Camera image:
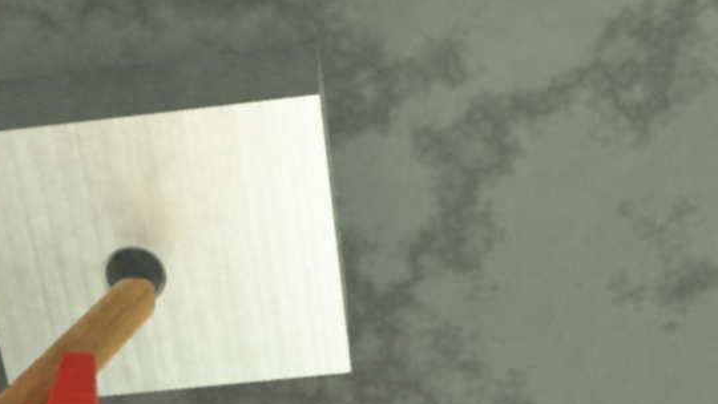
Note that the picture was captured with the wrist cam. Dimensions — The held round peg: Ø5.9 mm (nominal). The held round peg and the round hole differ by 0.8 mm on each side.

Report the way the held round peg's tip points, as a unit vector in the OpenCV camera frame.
[0.28, -0.39, 0.88]
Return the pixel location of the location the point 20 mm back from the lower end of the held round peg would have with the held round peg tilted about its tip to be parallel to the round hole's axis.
x=121, y=364
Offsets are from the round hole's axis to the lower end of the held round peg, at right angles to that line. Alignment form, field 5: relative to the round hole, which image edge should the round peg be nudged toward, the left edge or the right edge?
Left edge
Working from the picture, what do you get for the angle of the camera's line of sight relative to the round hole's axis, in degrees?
25.7
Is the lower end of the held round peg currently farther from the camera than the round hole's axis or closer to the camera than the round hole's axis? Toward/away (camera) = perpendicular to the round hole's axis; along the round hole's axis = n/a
closer
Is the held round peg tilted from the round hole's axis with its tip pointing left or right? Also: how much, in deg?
14.5° right
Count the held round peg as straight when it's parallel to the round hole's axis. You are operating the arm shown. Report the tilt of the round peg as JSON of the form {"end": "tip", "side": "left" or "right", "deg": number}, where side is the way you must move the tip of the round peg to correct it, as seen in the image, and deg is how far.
{"end": "tip", "side": "left", "deg": 14.5}
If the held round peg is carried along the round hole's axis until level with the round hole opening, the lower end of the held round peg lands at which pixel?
x=149, y=273
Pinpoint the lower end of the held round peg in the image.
x=144, y=289
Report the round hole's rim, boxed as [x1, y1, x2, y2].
[104, 249, 162, 302]
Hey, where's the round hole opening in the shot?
x=133, y=276
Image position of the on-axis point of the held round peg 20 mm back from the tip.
x=76, y=357
